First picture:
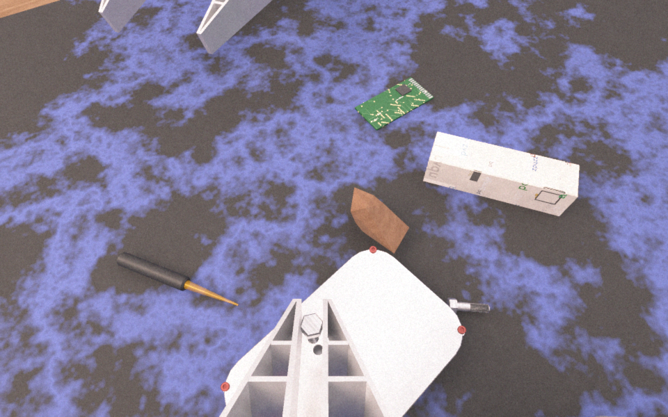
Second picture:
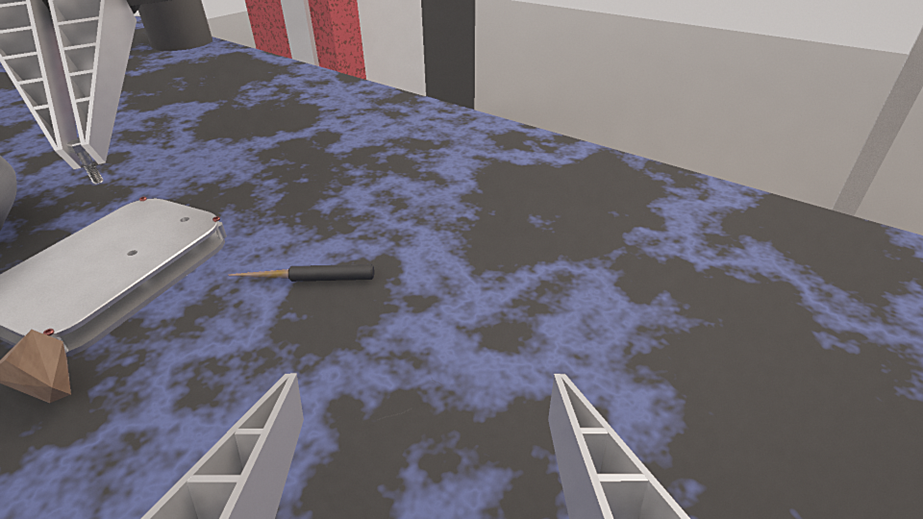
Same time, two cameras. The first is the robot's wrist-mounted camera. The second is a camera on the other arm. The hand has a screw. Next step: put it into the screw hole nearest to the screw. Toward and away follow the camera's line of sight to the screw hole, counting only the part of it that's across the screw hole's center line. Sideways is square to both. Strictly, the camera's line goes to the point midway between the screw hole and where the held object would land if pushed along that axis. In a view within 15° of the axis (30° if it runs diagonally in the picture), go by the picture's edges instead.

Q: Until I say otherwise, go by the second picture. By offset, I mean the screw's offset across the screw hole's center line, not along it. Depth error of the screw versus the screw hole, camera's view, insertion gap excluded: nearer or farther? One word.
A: farther
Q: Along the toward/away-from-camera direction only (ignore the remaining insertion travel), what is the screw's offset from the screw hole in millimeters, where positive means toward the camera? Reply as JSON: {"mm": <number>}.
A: {"mm": -3.3}
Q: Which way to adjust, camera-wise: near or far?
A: Near.
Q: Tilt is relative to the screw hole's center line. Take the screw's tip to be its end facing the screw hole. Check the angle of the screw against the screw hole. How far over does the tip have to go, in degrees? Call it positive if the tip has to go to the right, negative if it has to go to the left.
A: -2.6°
